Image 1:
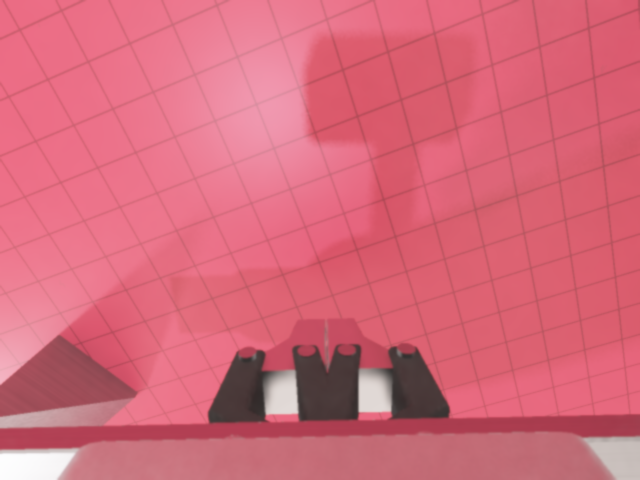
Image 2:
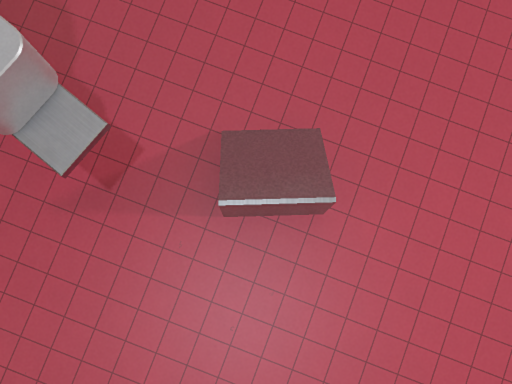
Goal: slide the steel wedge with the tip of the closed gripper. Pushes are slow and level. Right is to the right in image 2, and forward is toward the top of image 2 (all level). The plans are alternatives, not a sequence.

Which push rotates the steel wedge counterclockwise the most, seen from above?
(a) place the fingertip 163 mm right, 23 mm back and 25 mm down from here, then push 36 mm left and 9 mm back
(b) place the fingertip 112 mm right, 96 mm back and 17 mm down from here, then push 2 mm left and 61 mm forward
(a)

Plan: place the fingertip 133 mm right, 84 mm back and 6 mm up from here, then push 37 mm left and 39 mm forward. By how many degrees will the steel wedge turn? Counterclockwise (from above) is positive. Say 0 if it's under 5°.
-35

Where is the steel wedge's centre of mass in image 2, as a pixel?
(273, 179)

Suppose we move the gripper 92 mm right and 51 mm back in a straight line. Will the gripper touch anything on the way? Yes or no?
Yes

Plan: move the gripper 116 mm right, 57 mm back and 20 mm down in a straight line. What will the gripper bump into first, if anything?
The steel wedge
